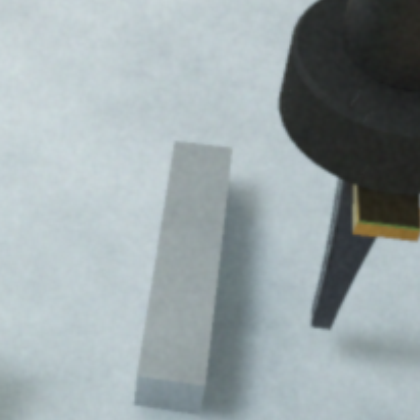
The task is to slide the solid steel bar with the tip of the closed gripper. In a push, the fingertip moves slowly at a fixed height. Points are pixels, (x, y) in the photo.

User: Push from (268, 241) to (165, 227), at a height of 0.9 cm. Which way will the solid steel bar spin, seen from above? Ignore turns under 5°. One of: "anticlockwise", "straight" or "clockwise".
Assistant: anticlockwise
